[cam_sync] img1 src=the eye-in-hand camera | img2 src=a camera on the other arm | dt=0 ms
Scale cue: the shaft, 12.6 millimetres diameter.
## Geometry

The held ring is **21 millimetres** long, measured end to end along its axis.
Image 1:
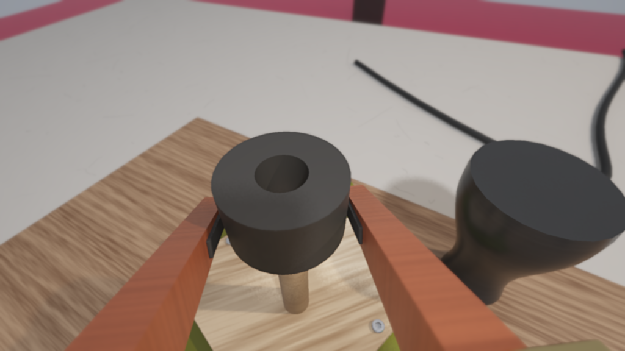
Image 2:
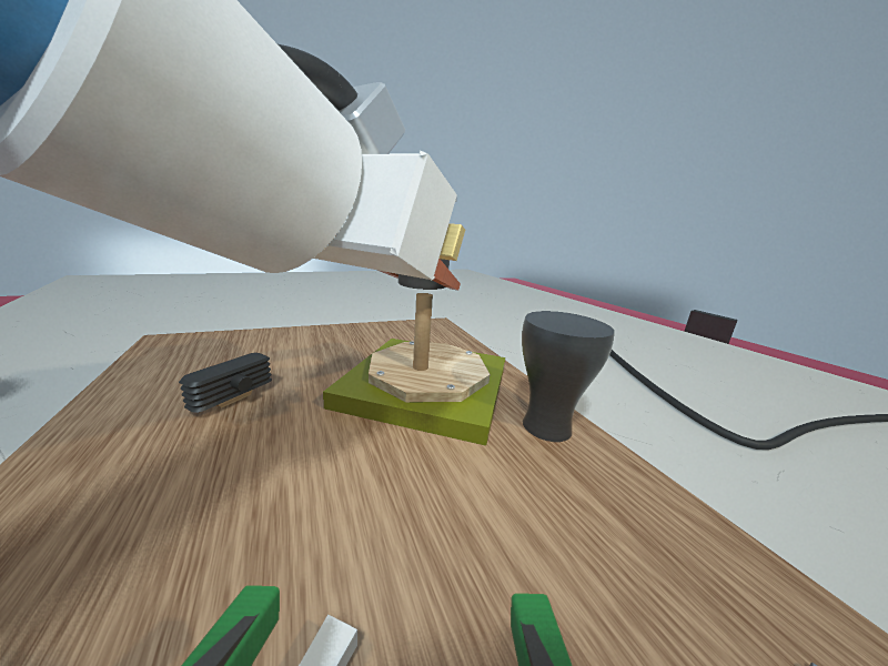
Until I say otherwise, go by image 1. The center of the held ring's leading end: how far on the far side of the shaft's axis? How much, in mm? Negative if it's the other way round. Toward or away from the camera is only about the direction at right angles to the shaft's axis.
-3
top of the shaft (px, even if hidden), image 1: (288, 228)
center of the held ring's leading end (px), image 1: (287, 220)
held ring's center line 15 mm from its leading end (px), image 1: (283, 188)
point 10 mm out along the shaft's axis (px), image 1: (286, 210)
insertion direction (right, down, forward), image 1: [0.01, 0.71, 0.70]
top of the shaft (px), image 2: (424, 294)
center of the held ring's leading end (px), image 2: (423, 284)
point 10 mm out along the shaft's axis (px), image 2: (425, 281)
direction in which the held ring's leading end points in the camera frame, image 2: [-0.08, 0.94, 0.32]
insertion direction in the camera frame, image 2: [-0.08, 0.94, 0.32]
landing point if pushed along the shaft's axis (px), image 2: (422, 295)
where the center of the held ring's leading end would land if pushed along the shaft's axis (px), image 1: (288, 235)
